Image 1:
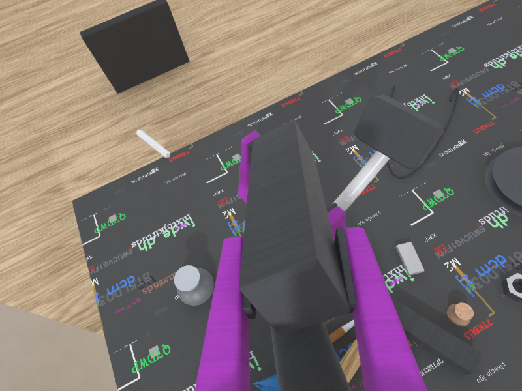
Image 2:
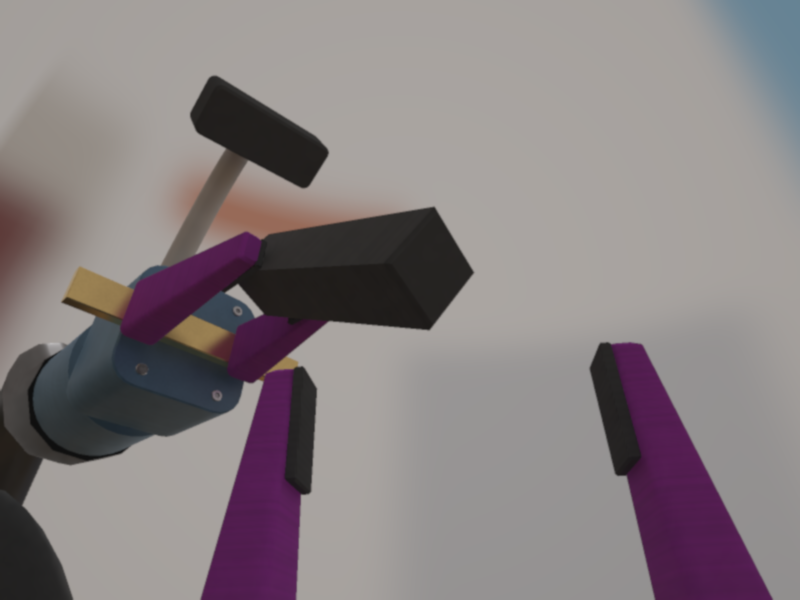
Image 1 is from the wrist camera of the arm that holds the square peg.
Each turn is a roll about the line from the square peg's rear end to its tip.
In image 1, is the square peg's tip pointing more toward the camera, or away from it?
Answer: Away
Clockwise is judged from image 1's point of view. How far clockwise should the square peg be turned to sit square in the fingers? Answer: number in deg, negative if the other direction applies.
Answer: 22.4
